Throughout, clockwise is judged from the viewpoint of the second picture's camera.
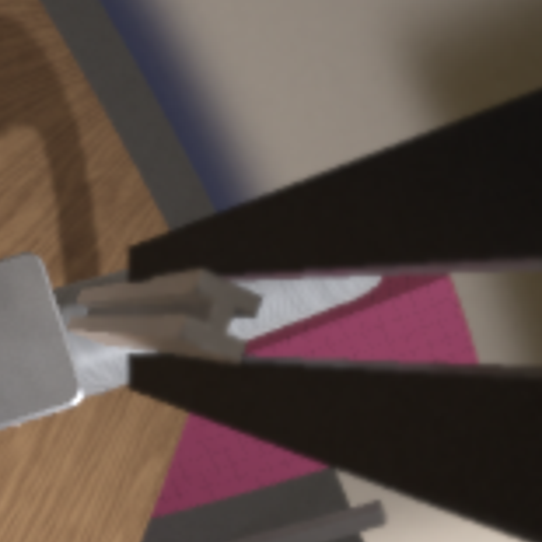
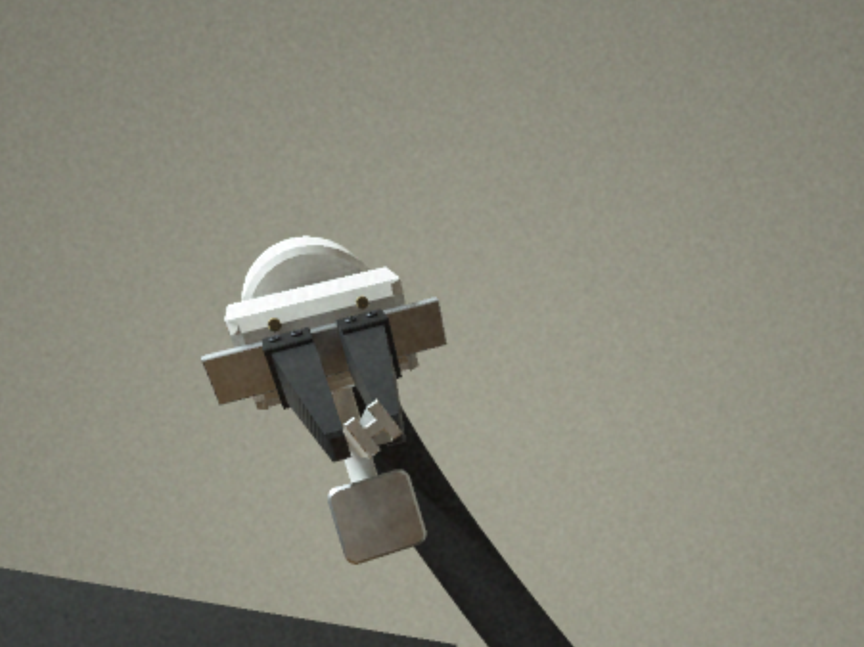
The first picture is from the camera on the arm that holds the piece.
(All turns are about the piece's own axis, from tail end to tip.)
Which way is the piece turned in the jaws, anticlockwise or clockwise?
anticlockwise
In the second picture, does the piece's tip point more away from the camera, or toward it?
toward
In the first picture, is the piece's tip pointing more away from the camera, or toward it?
away
